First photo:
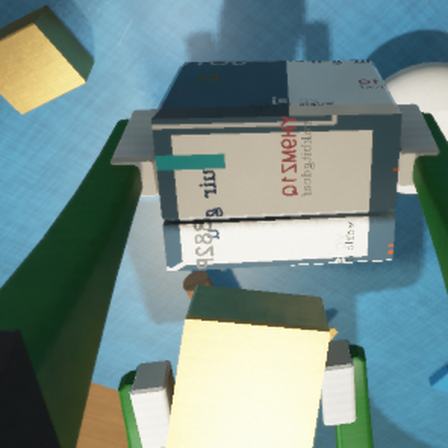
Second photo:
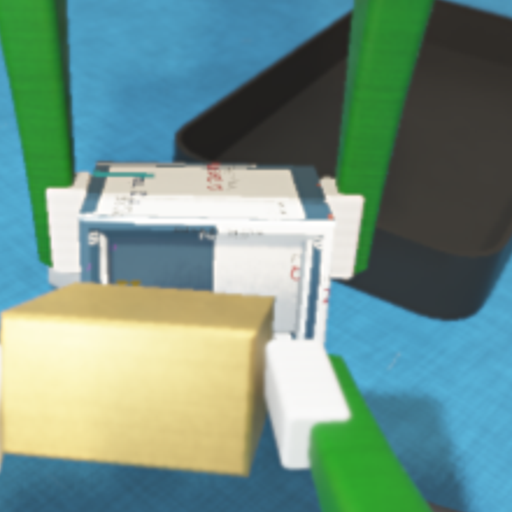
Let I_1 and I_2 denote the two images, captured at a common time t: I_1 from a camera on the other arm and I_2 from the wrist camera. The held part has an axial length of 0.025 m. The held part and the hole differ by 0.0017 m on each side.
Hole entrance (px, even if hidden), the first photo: (281, 223)
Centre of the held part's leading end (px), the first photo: (259, 305)
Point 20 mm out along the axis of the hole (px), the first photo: (283, 312)
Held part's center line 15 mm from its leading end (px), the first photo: (247, 383)
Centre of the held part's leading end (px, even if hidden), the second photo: (172, 345)
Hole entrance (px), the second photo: (205, 301)
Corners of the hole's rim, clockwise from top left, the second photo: (103, 242), (309, 246), (299, 356), (107, 353)
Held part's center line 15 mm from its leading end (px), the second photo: (145, 372)
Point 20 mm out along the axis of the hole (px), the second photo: (206, 374)
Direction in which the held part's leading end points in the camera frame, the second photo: [0.13, -0.17, 0.98]
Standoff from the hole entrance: 16 mm
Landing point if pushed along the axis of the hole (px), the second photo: (175, 289)
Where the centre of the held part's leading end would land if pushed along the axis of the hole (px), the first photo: (257, 230)

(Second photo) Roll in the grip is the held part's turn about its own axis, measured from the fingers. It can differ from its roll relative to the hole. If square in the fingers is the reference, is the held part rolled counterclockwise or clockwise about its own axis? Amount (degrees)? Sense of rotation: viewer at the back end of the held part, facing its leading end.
3° clockwise

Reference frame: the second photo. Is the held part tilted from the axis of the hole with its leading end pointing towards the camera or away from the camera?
Away

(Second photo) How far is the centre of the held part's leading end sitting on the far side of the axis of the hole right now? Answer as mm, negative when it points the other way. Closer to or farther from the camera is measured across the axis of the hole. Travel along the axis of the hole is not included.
-2

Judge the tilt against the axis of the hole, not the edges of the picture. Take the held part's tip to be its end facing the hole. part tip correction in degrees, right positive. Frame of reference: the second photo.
-10

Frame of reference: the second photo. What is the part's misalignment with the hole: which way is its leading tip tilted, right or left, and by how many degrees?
Right, 10 degrees

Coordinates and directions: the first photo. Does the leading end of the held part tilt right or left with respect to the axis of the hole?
Right

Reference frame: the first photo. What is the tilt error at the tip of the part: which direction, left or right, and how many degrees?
Right, 10°
